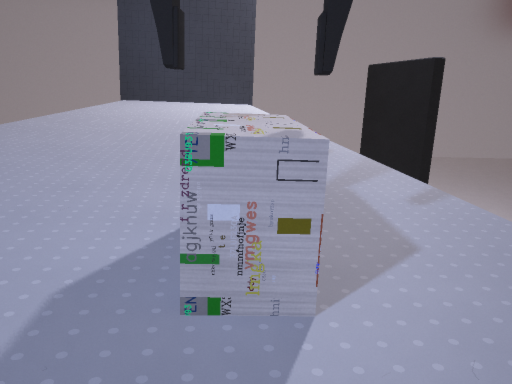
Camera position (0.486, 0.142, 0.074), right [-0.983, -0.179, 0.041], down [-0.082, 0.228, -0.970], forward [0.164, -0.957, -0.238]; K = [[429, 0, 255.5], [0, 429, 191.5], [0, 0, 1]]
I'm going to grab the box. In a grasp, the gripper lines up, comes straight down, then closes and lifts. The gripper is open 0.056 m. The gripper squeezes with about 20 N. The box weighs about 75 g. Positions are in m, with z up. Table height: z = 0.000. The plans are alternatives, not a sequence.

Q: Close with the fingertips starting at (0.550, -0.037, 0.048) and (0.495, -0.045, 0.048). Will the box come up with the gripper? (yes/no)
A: yes

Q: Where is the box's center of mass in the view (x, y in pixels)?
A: (246, 189)

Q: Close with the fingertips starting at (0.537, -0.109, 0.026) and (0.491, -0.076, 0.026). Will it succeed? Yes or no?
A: No

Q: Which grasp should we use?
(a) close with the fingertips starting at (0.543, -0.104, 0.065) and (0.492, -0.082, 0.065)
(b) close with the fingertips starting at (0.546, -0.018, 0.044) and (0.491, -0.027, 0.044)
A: (b)

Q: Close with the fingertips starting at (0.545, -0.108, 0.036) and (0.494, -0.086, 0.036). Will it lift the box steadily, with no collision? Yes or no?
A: No

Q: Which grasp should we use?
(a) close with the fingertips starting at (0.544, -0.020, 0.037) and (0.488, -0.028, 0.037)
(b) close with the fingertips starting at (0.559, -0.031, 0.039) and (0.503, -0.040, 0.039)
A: (a)

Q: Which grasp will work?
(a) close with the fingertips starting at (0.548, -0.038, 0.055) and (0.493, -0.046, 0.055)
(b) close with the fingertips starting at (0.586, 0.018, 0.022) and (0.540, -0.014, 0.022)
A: (a)

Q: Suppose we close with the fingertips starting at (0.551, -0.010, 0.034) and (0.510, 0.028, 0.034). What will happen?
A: It slips out as the fingers close.
